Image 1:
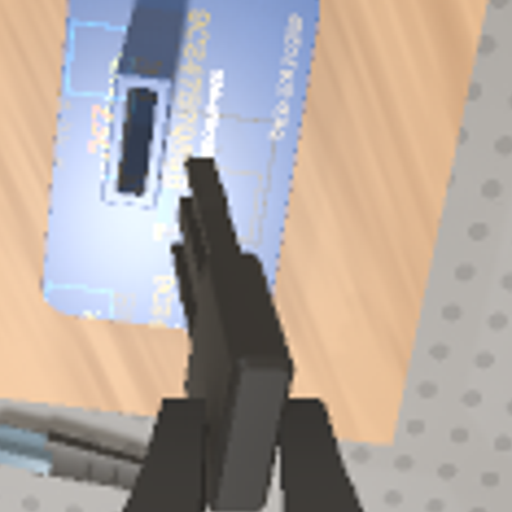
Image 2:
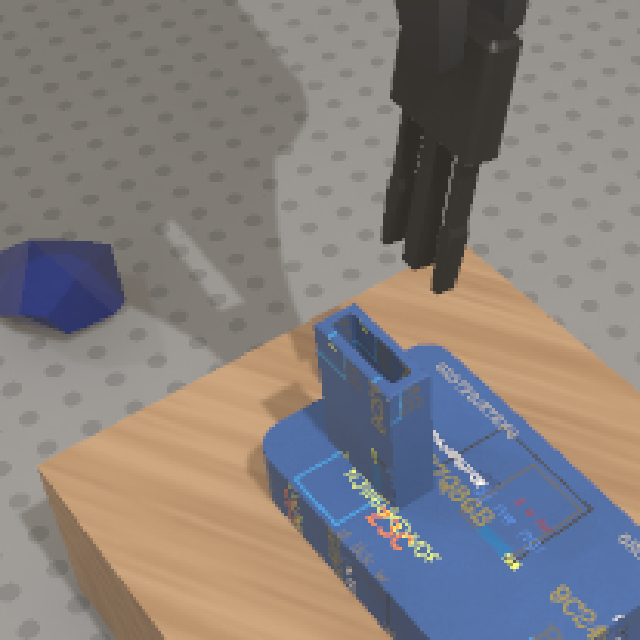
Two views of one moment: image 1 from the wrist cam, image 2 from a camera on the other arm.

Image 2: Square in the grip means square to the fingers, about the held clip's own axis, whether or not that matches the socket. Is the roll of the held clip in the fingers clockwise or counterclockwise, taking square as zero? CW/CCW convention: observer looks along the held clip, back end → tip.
clockwise
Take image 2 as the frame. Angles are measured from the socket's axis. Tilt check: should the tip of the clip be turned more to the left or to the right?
right
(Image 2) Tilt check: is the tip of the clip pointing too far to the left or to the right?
left
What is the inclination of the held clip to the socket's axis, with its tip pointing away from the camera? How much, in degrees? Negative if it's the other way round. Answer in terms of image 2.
-3
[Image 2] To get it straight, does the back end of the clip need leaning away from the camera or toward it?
Toward the camera
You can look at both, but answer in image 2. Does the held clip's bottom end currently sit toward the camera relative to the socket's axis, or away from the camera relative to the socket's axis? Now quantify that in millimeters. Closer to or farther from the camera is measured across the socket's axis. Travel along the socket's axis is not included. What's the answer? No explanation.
away, 4 mm
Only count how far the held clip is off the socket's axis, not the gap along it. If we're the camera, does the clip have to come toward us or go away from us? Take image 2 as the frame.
toward us
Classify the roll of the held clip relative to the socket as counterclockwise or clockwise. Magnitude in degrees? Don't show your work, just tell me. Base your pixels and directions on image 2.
clockwise, 1°
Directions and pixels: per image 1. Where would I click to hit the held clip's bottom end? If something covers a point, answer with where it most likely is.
(192, 205)
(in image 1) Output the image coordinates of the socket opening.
(136, 142)
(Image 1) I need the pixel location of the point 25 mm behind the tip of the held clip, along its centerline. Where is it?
(216, 303)
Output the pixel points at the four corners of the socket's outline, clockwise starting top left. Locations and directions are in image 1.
(127, 85), (158, 89), (145, 196), (115, 193)
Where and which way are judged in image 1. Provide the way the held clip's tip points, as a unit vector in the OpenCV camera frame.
[-0.15, -0.40, 0.91]
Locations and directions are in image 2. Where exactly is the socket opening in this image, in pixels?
(371, 347)
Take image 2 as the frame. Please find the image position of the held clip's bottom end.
(417, 263)
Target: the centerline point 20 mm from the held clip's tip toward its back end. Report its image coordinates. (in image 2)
(434, 172)
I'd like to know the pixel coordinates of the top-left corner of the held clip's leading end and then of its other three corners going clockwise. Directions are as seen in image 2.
(380, 239), (399, 233), (455, 287), (435, 295)
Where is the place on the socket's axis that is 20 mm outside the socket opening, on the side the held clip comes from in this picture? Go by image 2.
(364, 269)
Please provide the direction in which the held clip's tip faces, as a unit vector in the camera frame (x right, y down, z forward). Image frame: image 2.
[-0.16, 0.73, 0.66]
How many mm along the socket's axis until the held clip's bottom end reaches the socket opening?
17 mm
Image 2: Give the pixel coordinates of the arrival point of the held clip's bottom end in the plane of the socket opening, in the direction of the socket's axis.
(420, 328)
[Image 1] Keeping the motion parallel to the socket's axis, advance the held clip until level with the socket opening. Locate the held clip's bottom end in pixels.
(196, 158)
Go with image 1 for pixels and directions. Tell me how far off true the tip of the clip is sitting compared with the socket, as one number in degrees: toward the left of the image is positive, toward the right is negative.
10°
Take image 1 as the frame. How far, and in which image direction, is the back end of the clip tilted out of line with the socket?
10° to the right
